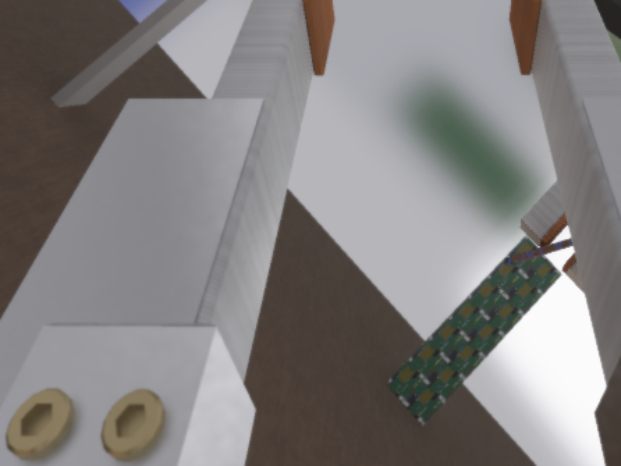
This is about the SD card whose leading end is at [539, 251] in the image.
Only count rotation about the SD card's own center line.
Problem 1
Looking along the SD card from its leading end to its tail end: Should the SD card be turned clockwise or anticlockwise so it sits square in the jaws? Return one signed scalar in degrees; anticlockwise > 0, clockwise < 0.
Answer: 28

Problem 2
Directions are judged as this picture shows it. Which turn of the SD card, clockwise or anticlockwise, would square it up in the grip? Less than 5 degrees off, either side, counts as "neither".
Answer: anticlockwise

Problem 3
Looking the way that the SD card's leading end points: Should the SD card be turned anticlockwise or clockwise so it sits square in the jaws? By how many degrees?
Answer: clockwise, 28 degrees

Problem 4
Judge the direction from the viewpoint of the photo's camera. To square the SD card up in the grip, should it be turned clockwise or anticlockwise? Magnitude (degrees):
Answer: anticlockwise, 28 degrees
